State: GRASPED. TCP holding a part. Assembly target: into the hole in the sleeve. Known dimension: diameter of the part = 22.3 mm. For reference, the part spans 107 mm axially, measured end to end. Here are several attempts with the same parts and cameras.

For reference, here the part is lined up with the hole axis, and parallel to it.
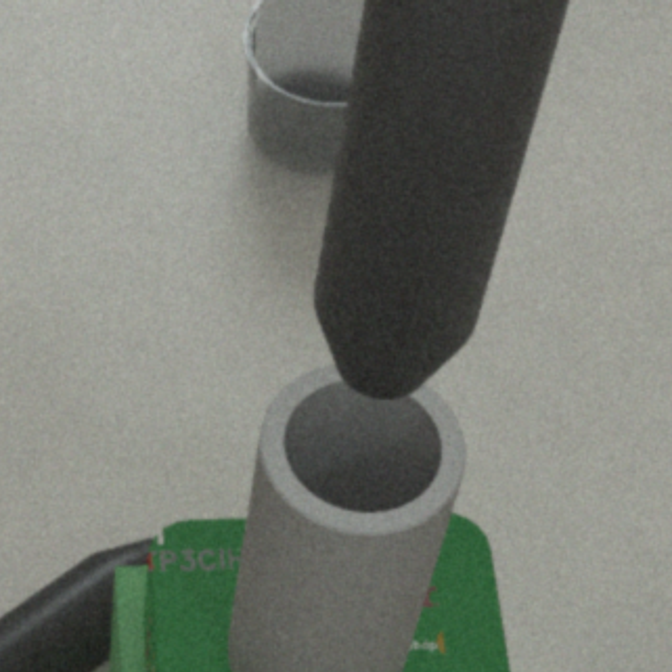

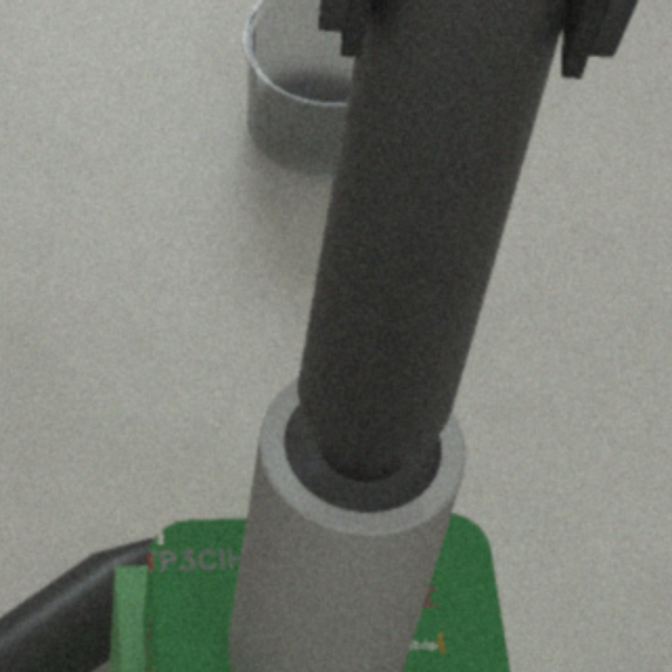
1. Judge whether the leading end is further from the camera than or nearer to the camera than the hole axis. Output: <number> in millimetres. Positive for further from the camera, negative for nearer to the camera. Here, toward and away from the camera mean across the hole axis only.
-0.2
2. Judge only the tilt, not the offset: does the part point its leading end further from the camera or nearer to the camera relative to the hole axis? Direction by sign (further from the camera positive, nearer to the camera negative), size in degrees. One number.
0
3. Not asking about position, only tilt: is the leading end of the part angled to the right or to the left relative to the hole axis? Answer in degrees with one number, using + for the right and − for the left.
0
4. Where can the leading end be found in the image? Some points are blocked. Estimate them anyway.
[363, 444]
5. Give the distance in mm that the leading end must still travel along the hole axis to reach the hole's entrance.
0.7 mm

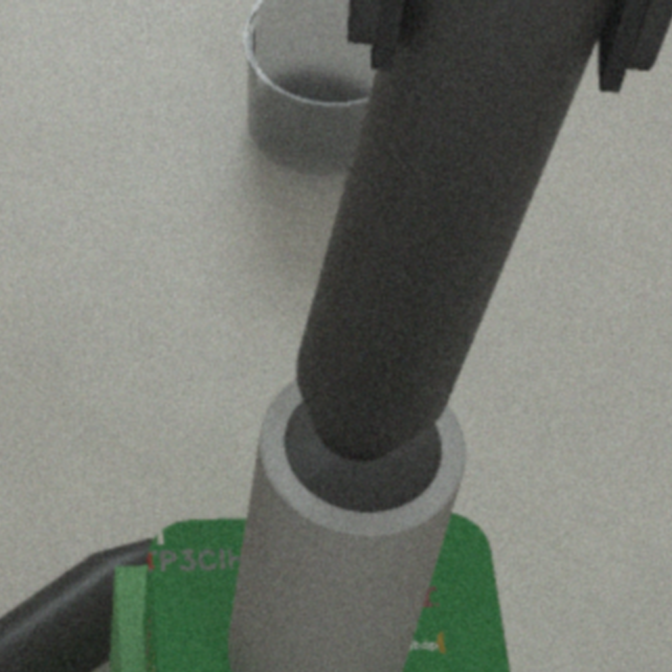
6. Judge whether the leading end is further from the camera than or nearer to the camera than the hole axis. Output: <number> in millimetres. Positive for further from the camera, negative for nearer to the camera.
1.3
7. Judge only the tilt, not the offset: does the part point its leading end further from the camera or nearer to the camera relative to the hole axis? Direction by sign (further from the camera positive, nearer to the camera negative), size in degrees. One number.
4
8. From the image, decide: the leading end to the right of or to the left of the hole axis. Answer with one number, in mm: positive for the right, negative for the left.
-1.5
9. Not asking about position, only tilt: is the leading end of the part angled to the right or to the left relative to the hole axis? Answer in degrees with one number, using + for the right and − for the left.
-3
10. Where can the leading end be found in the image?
[357, 421]
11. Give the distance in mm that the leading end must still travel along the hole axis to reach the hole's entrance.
3.8 mm

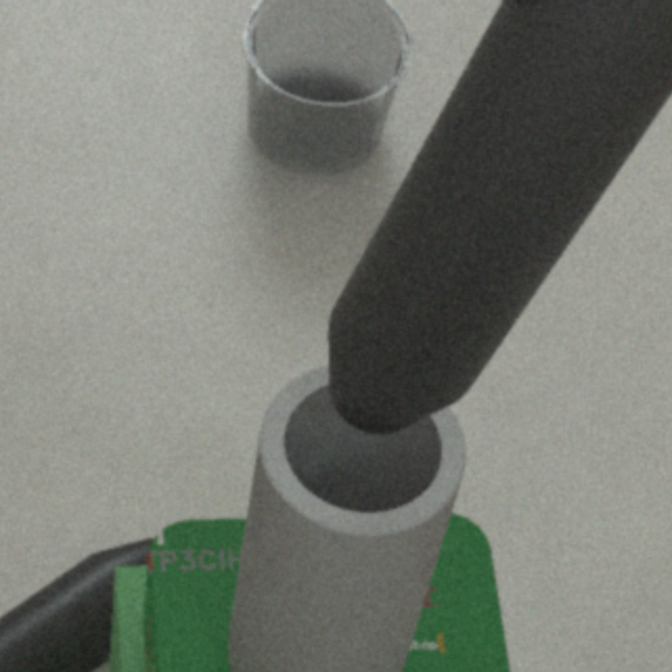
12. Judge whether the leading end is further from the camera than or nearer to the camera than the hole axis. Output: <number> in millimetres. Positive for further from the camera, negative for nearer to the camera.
2.5
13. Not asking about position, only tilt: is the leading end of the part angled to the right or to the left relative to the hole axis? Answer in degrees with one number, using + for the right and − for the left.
-12
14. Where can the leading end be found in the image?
[372, 395]
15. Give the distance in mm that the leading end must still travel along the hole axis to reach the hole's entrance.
9.4 mm

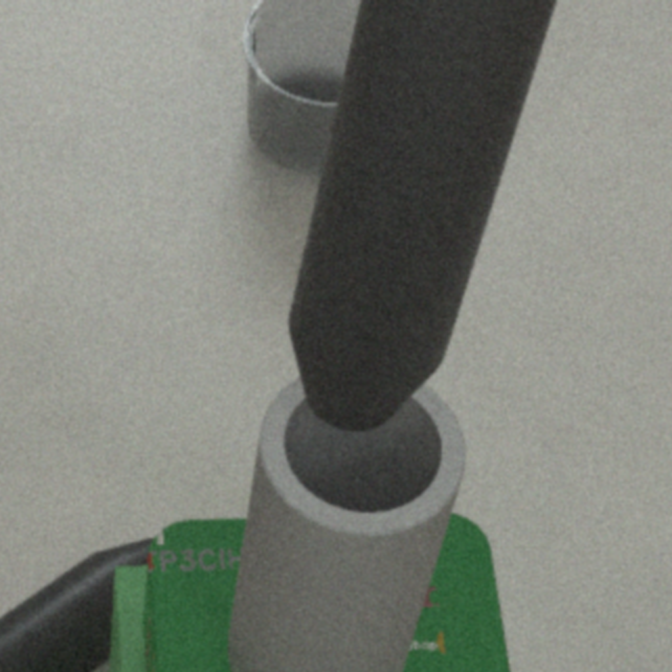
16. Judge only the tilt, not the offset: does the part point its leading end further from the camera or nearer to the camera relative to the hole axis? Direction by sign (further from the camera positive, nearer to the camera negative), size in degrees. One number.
-8
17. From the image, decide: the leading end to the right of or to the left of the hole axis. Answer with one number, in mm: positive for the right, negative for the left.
-3.3
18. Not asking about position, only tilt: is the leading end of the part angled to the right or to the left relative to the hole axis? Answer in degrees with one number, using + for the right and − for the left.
-2
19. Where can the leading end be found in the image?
[350, 396]
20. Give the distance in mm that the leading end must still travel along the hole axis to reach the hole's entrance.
12.0 mm

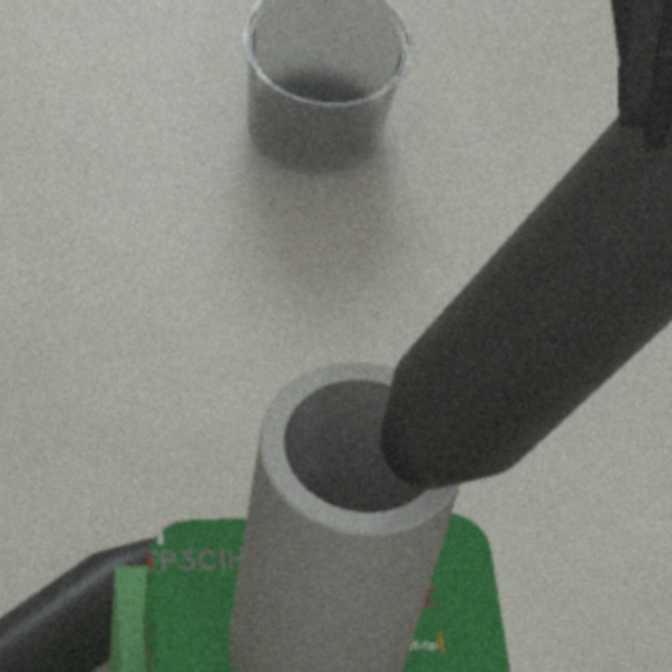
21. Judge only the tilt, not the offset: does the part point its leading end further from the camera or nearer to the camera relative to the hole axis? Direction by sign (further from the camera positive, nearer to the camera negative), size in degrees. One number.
0
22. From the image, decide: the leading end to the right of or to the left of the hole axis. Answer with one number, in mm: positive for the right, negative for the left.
8.4
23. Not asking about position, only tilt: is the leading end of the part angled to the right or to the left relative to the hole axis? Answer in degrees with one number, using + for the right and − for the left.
-18
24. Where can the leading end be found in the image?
[421, 448]
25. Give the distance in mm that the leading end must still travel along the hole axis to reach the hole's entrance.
2.2 mm
